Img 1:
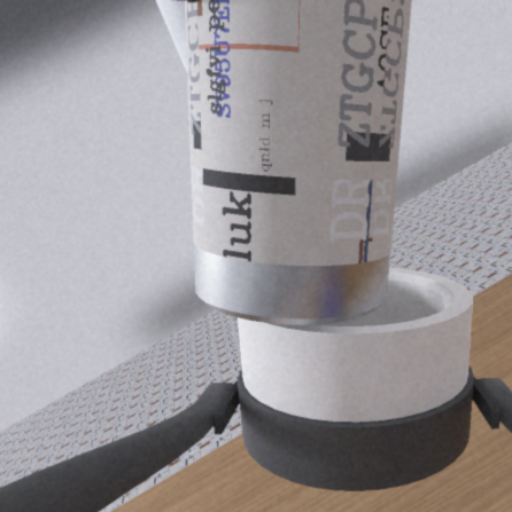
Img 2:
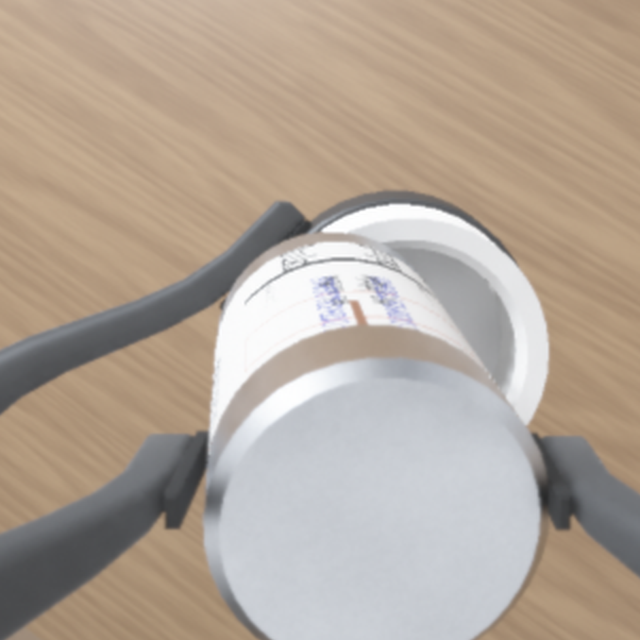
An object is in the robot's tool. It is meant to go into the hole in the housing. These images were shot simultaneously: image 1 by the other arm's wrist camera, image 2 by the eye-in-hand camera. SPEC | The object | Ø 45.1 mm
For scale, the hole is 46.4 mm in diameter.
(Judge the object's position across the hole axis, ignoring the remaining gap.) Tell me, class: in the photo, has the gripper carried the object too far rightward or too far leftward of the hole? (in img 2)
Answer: It has carried it too far leftward.
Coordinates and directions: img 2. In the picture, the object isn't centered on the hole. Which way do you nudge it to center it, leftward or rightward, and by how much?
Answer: Rightward, 16.2 mm
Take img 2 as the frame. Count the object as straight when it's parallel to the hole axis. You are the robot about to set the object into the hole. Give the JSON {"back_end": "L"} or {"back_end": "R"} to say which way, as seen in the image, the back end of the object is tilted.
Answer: {"back_end": "R"}
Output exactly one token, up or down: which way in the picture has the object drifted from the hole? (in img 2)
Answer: up
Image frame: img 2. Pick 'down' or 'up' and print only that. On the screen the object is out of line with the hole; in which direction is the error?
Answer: up
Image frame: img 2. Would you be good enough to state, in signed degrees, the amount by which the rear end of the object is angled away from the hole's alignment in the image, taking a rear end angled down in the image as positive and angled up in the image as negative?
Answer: +3°
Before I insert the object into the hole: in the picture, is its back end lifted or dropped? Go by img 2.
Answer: Dropped
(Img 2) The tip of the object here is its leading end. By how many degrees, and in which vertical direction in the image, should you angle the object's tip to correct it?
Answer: 3° down
